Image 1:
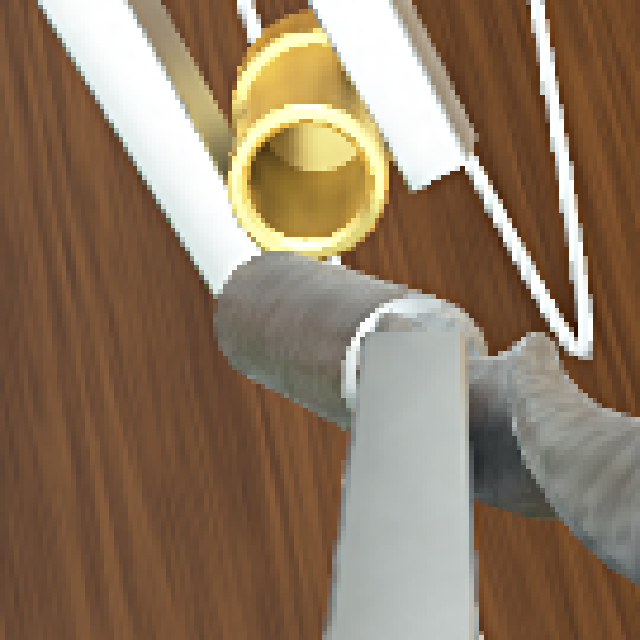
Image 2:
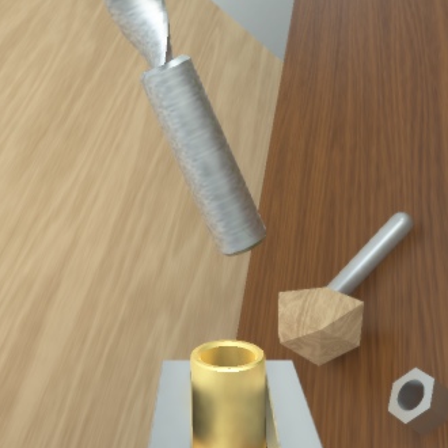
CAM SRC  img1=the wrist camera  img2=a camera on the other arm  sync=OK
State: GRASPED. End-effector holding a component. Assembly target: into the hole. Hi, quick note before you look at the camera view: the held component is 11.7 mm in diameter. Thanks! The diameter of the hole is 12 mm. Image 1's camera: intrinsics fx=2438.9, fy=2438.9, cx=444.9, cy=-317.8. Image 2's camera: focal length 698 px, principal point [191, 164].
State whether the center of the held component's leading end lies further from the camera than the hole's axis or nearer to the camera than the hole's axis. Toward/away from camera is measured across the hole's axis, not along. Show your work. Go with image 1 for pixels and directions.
Image 1: leading end at [274, 315], hole at [306, 184]
Image 2: leading end at [243, 245], hole at [227, 353]
Let g be the gap along the axis, d the offset away from image 1's camera, and s the offset to the right in image 1
s ≈ -1.2 mm
In image 1 it looks 11.9 mm out along the axis: 0.3 g + 0.95 d + 0.01 s = 11.9
In image 2 it looks 22.8 mm out along the axis: 0.92 g + 0.32 d + 0.23 s = 22.8
Solving: g = 23.3 mm, d = 5.2 mm
Answer: Further
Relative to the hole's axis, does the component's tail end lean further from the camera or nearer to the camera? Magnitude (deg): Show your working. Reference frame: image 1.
Leading end at [274, 315]
50 mm back along its center line: [453, 390]
If it were straight, that would be at [232, 570]
The difference has a component of 186.1 px nearer to the camera
At about 13.54 px/mm, that's 186.1 / 13.54 = 13.7 mm
Its tail end leans asin(13.7 / 50) = 16° that way, so its leading end points further from the camera
Answer: Nearer, 16°
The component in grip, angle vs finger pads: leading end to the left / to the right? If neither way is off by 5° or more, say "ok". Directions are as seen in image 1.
Left
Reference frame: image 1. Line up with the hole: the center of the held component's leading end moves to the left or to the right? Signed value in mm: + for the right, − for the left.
1.2
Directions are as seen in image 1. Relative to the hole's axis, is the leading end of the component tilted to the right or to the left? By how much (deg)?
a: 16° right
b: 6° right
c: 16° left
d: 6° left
c
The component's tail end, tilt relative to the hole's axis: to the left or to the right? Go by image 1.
Right
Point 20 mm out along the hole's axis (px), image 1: [297, 251]
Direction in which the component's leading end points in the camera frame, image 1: [-0.32, 0.13, 0.94]
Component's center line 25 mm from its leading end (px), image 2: [197, 142]
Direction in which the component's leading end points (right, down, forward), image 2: [0.40, 0.90, 0.18]
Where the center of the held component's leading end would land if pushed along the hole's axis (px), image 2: [245, 347]
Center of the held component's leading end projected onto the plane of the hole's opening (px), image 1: [287, 231]
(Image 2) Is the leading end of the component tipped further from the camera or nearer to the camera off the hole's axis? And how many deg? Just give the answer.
Further, 4°
